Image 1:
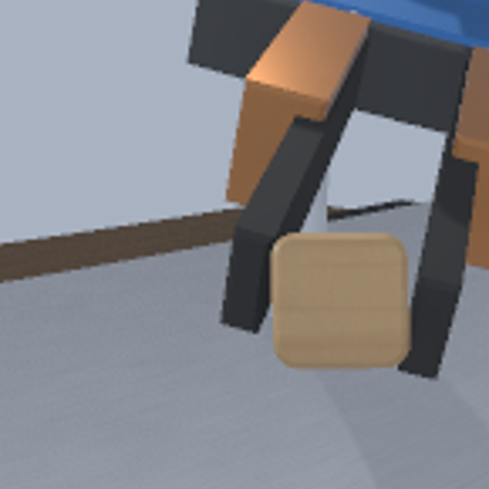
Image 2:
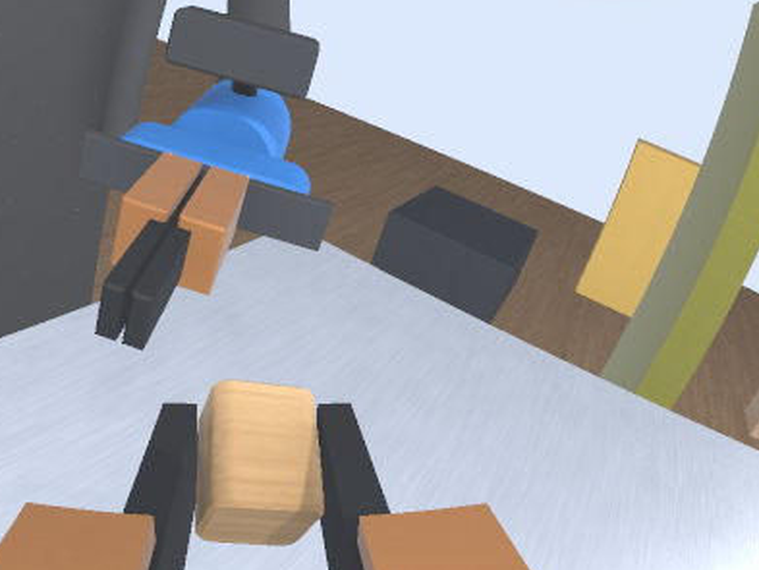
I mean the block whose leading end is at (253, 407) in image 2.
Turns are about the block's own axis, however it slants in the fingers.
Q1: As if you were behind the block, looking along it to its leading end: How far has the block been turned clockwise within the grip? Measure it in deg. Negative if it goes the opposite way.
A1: 15
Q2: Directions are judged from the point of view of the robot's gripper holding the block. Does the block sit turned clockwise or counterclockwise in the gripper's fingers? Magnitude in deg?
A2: 15° clockwise
